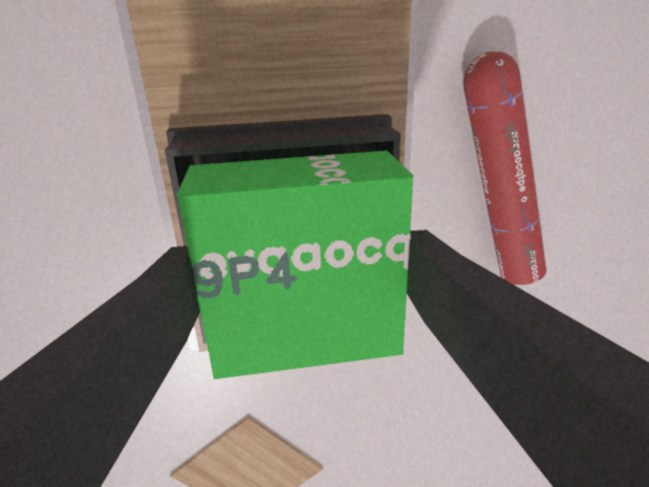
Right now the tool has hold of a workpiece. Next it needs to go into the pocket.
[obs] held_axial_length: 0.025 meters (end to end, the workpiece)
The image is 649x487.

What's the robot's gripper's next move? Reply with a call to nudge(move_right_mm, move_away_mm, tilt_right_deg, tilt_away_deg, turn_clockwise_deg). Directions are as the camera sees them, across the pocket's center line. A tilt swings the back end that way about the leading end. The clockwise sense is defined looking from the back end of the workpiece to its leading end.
nudge(-1.0, 1.1, 0, 0, 0)
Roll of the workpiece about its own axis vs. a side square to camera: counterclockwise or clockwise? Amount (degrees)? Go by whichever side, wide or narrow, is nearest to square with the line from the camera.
Clockwise, 7 degrees
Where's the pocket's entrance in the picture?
(294, 246)
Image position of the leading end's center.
(297, 245)
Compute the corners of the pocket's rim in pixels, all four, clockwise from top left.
(173, 156), (394, 140), (387, 316), (208, 338)
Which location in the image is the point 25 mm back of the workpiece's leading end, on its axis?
(305, 285)
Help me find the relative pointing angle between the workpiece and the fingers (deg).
9 degrees
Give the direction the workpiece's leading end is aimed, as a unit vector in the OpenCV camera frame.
[-0.15, -0.44, 0.89]
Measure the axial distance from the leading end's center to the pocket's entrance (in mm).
1.5 mm
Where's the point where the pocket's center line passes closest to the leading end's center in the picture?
(294, 248)
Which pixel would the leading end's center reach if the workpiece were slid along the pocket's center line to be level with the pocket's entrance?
(296, 243)
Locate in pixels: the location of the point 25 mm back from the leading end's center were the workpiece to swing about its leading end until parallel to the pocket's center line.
(305, 285)
